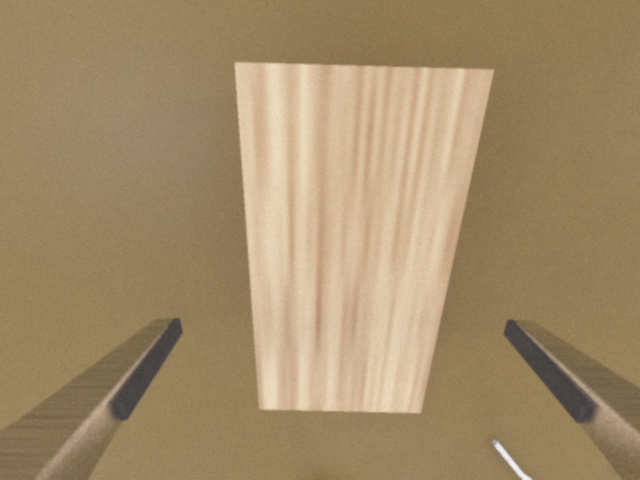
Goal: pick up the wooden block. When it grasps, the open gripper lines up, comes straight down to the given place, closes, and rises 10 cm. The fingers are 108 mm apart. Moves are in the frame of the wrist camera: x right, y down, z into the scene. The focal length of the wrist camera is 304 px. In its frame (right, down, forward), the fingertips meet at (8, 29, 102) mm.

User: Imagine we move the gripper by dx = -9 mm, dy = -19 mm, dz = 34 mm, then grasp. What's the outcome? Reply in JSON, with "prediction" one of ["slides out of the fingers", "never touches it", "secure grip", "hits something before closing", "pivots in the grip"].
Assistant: {"prediction": "secure grip"}
